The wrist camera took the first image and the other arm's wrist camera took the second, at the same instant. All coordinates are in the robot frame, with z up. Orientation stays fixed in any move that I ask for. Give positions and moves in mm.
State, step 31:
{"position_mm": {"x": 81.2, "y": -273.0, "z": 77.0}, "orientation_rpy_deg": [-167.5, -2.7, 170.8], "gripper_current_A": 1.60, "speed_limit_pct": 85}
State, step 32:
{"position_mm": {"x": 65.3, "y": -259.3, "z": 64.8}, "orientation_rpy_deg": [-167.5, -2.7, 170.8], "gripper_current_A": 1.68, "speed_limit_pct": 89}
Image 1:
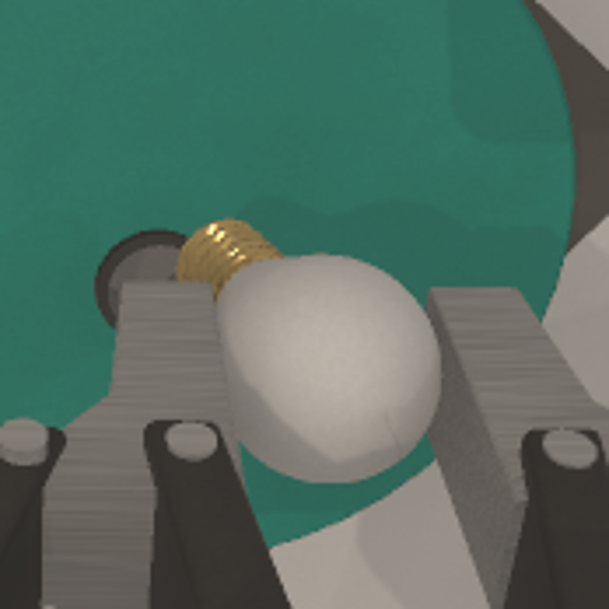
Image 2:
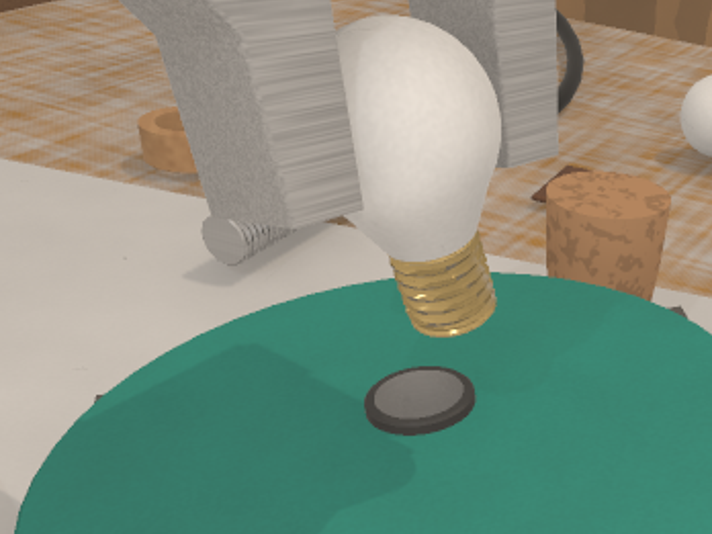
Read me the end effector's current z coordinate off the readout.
64.8 mm

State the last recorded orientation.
[-167.5, -2.7, 170.8]

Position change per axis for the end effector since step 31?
{"x": -15.9, "y": 13.7, "z": -12.2}

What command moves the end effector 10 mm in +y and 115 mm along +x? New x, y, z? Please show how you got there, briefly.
Now at {"x": 65.3, "y": -259.3, "z": 64.8}
Move by {"x": 115.0, "y": 10.0, "z": 0.0}
x: 65.3 + 115.0 = 180.3
y: -259.3 + 10.0 = -249.3
z: 64.8 + 0.0 = 64.8
Answer: {"x": 180.3, "y": -249.3, "z": 64.8}
